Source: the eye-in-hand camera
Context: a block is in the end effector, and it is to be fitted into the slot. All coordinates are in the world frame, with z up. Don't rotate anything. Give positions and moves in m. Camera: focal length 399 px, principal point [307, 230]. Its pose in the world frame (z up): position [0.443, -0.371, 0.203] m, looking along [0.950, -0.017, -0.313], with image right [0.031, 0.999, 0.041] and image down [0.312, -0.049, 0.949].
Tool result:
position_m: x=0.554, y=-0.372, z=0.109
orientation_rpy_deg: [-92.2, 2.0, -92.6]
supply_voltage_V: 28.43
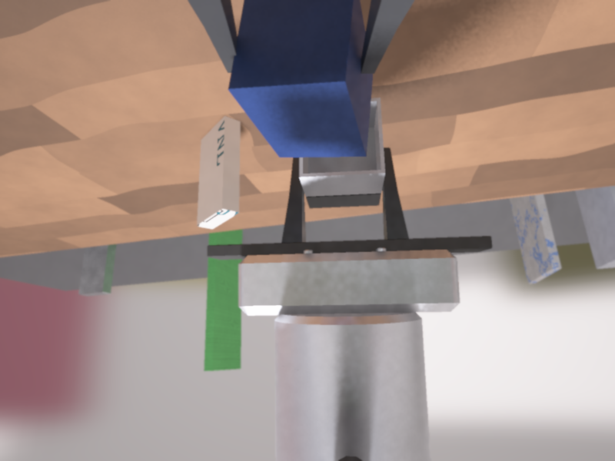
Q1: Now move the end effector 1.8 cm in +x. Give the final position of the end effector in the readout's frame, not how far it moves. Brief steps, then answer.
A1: Now at x=0.554, y=-0.372, z=0.109
Move by x=0.018, y=0.000, z=0.000
x: 0.554 + 0.018 = 0.572
y: -0.372 + 0.000 = -0.372
z: 0.109 + 0.000 = 0.109
Answer: x=0.572, y=-0.372, z=0.109
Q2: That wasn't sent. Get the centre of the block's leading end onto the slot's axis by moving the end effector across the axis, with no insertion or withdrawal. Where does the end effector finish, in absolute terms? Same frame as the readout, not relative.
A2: x=0.553, y=-0.367, z=0.102
